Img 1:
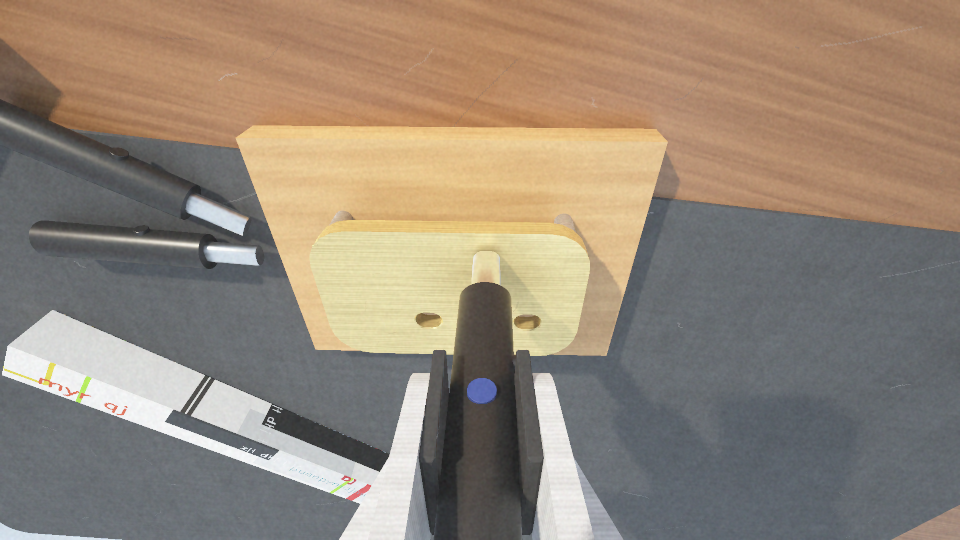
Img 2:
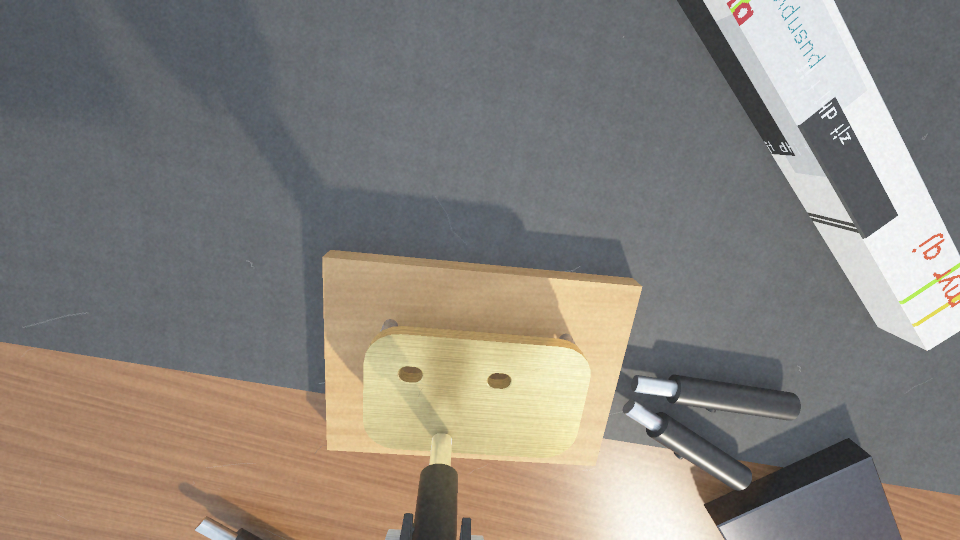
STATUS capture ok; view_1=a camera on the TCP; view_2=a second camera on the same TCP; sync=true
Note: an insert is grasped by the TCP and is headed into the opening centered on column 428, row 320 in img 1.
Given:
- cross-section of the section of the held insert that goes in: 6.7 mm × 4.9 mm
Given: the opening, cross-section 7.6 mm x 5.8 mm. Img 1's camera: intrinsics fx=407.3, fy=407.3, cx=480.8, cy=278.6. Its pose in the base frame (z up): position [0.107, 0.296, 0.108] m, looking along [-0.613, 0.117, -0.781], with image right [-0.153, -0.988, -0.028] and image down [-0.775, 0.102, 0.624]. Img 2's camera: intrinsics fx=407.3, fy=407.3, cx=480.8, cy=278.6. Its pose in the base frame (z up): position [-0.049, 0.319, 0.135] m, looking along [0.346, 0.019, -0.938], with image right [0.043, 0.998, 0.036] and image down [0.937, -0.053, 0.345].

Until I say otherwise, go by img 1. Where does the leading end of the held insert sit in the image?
(486, 258)
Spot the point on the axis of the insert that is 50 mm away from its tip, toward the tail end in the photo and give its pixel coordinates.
(480, 448)
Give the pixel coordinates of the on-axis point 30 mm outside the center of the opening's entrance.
(411, 412)
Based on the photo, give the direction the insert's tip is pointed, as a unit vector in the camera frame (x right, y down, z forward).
[0.03, -0.62, 0.79]
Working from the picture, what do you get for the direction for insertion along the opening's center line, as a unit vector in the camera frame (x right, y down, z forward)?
[0.03, -0.62, 0.78]
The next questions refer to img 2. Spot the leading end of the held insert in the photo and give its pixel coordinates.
(442, 439)
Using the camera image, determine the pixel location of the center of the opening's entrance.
(499, 381)
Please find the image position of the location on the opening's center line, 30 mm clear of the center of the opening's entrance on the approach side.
(508, 450)
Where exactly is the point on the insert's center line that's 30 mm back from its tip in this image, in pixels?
(435, 520)
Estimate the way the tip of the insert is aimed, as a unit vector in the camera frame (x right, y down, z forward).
[-0.03, -0.35, 0.94]
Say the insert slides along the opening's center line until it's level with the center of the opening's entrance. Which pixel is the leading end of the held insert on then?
(442, 436)
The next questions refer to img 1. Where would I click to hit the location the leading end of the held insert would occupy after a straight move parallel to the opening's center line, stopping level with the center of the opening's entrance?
(486, 255)
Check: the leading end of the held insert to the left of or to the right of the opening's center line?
right
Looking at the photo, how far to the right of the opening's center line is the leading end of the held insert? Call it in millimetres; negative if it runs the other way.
13.4
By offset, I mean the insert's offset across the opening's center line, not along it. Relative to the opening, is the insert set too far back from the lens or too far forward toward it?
Too far forward toward the lens, 25.2 mm.
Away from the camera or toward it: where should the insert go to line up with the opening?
Away from it
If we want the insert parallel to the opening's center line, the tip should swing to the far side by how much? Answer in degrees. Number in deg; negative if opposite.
-0.5
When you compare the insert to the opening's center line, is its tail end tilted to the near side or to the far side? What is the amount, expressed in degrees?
near side, 0.5°
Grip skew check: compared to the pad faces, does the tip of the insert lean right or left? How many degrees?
right, 1.6°
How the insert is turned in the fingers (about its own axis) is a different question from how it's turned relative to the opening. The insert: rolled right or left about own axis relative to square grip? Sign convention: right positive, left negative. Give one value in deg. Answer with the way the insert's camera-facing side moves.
0.0
